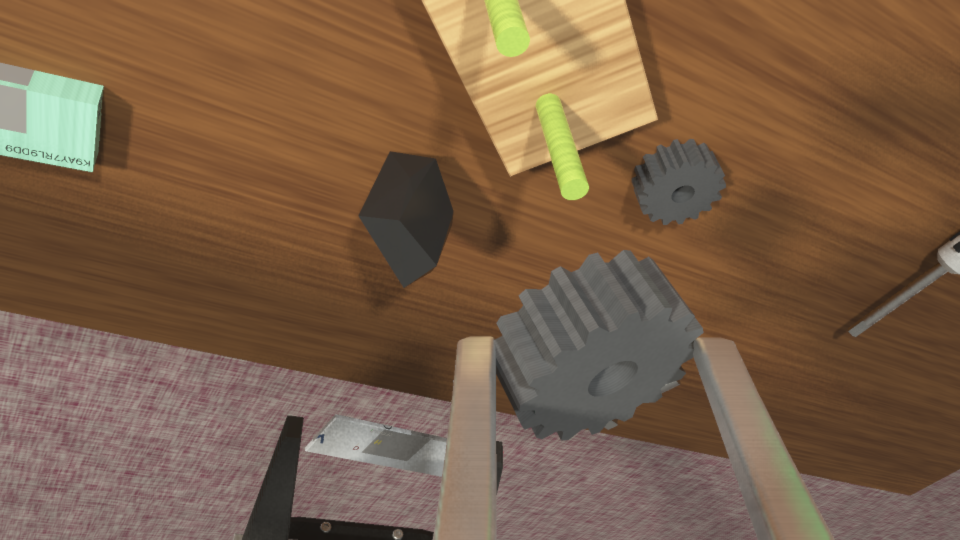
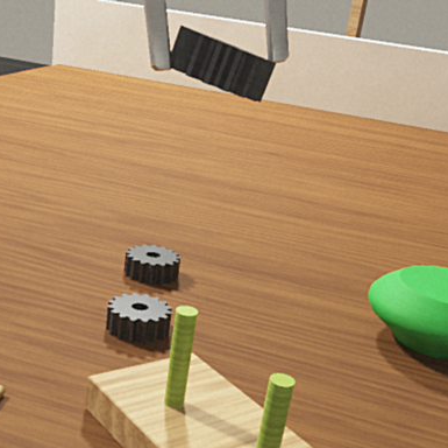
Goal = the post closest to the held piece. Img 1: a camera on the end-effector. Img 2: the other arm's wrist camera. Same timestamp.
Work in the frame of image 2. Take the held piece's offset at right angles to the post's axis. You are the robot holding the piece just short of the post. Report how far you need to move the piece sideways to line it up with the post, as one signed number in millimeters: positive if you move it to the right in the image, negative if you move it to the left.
+1.8 mm
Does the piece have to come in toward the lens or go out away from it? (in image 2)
out
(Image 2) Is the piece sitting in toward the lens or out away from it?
in
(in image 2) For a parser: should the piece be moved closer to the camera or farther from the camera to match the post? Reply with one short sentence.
It should be moved farther from the camera.
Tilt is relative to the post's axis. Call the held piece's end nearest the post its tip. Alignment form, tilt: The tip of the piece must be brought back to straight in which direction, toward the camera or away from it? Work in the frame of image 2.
The tip must be brought back 5° away from the camera.
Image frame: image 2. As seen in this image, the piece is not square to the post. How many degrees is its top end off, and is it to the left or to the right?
13 degrees, to the right
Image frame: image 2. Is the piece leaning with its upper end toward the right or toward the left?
Its upper end is leaning toward the right.
